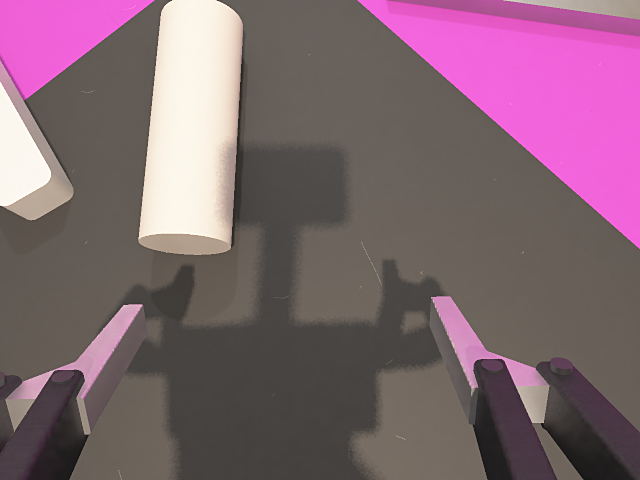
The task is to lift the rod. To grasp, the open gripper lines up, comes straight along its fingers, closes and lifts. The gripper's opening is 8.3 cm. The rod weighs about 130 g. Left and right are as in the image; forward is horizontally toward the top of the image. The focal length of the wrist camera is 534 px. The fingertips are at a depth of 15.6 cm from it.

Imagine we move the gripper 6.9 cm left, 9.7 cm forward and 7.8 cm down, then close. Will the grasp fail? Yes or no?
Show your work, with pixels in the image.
Open fingertips: (70, 131) and (244, 126)
Their height above the table: 2.0 cm
Way in: clear.
The fingers overlap it by 2.9 cm from their tips.
Width at the pads: 3.9 cm
Once gripped, the pads press on it head-on.
Weight: about 130 g
Center of mass: (194, 128)
The pads can hold that.
Answer: No

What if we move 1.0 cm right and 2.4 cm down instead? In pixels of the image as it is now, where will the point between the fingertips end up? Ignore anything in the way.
(321, 323)

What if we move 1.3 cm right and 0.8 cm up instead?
(333, 311)

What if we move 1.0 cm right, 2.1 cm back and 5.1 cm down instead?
(322, 386)

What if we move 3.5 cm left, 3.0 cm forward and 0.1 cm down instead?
(174, 218)
